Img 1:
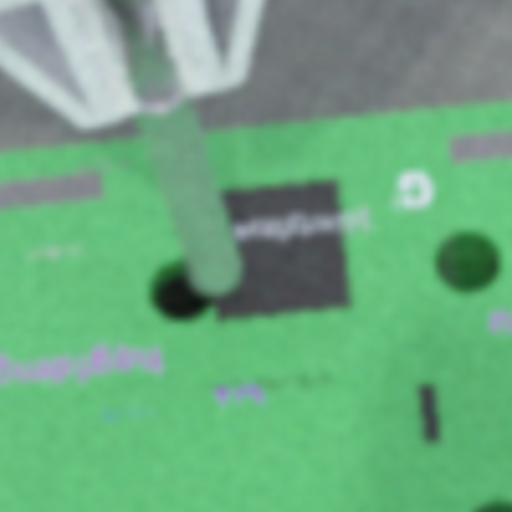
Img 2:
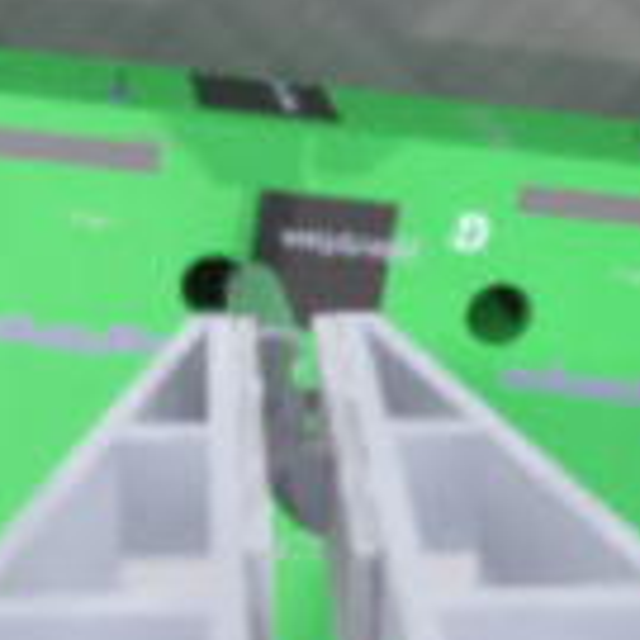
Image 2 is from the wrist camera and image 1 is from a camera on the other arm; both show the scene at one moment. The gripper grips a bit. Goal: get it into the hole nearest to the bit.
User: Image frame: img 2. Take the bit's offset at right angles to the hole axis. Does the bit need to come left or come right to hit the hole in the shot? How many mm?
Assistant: Left, 3 mm
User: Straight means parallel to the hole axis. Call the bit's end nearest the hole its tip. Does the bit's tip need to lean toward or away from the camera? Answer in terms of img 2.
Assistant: It needs to lean toward the camera.
